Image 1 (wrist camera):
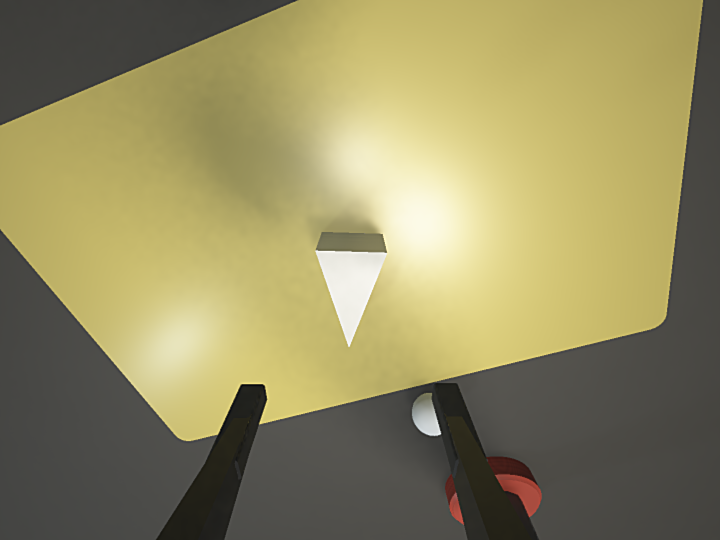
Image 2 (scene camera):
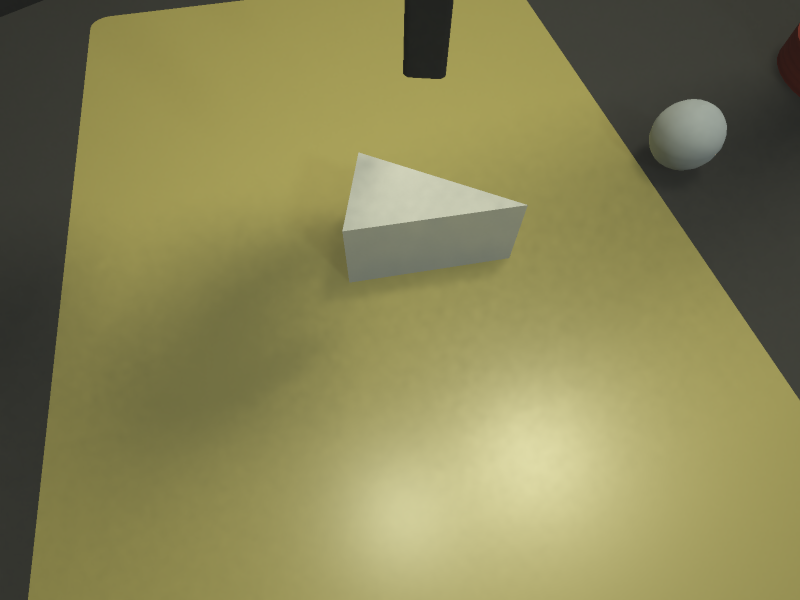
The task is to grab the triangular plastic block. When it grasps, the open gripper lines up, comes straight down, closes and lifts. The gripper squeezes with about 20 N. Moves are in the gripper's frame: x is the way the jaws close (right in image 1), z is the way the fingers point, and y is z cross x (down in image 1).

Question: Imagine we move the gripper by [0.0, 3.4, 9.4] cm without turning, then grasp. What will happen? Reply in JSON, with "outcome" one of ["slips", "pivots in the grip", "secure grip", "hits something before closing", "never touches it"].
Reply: {"outcome": "secure grip"}
